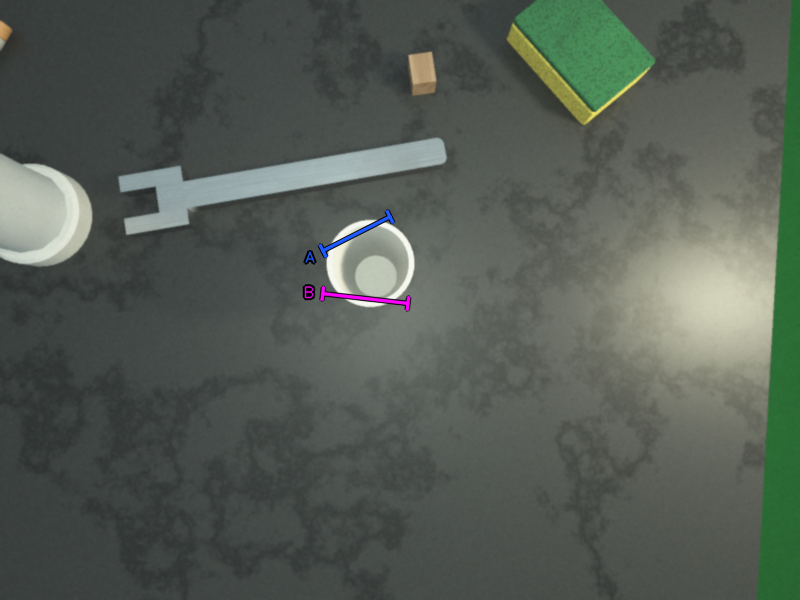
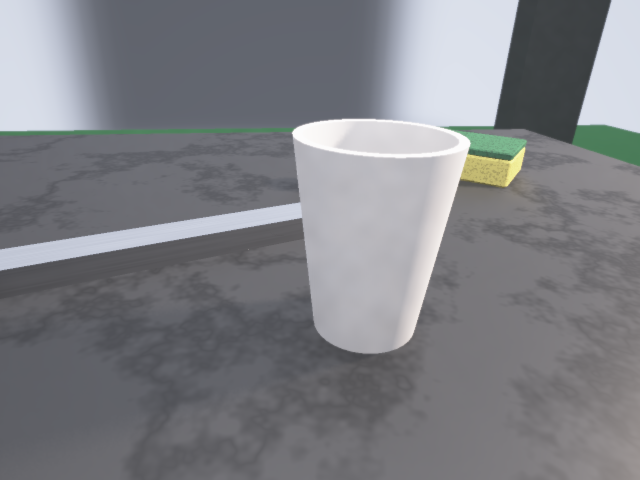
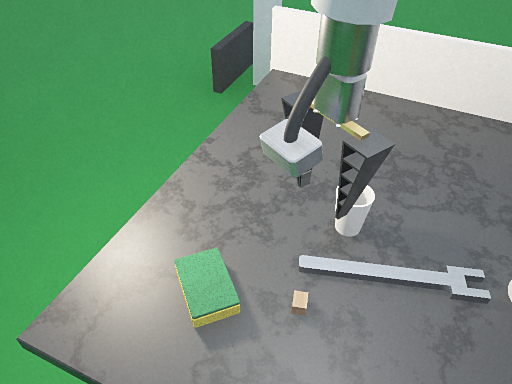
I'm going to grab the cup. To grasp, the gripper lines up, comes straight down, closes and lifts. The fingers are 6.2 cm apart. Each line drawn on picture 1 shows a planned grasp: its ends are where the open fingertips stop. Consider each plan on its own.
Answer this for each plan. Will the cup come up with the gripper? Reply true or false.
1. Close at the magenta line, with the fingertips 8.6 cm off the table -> false
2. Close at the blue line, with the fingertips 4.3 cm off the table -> false
